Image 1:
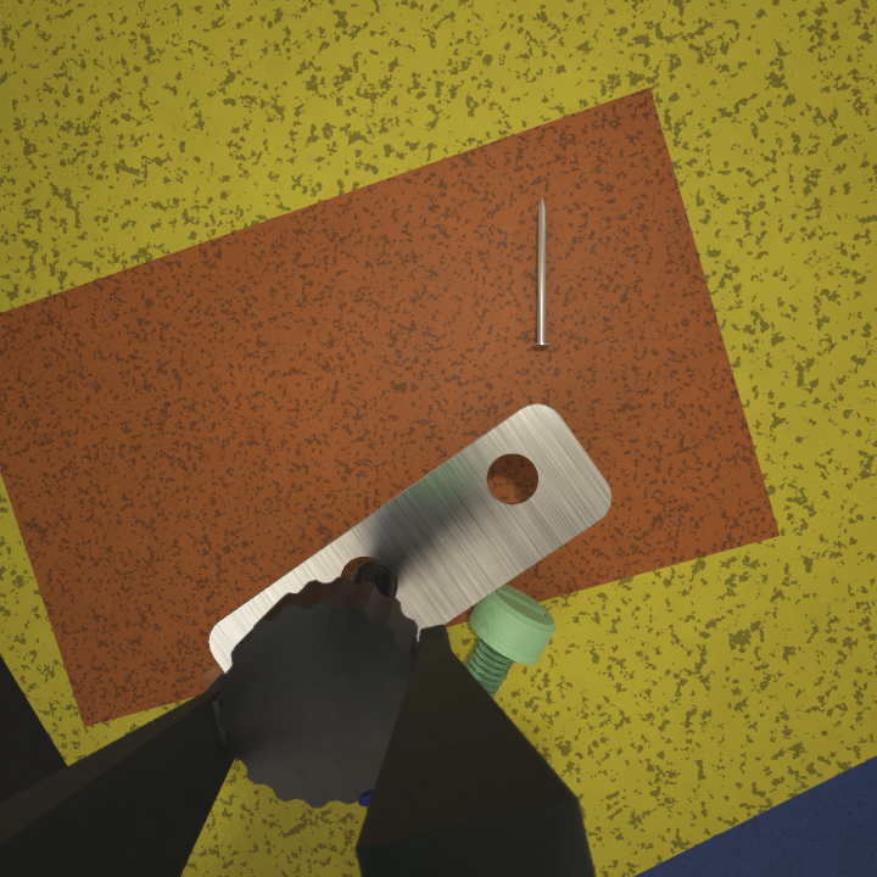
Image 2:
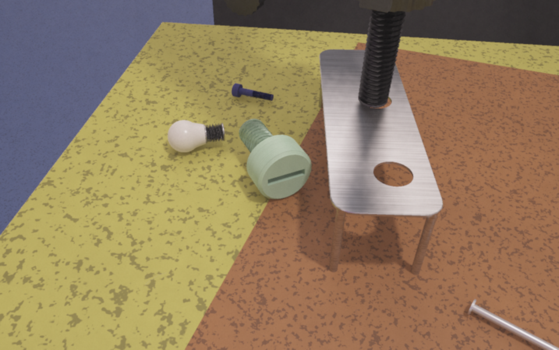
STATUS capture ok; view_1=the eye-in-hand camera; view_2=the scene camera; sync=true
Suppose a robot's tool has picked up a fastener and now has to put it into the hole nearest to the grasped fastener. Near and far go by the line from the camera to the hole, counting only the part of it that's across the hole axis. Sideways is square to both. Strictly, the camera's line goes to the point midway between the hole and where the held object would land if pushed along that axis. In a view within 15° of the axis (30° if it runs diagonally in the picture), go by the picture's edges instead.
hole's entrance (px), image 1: (364, 581)
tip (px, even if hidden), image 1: (375, 583)
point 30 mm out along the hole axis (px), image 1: (347, 609)
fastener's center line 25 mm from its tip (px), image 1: (365, 604)
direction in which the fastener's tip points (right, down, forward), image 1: [0.01, 0.00, 1.00]
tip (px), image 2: (372, 99)
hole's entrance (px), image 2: (375, 99)
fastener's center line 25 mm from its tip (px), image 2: (378, 65)
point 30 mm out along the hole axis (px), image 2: (382, 57)
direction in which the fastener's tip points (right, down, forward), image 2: [-0.02, 0.73, 0.69]
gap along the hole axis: 2.6 mm
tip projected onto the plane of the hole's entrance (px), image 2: (372, 103)
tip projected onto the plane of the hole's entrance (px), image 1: (376, 580)
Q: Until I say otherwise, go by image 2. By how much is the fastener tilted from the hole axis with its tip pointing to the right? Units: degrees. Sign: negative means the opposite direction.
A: -1
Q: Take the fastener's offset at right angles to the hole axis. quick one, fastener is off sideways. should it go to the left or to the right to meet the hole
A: to the right
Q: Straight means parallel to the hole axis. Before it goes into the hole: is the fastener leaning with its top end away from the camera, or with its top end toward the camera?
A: toward
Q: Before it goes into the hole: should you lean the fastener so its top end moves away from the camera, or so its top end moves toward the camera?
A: away
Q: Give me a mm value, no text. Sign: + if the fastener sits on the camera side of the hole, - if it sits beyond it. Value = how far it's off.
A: 4.7
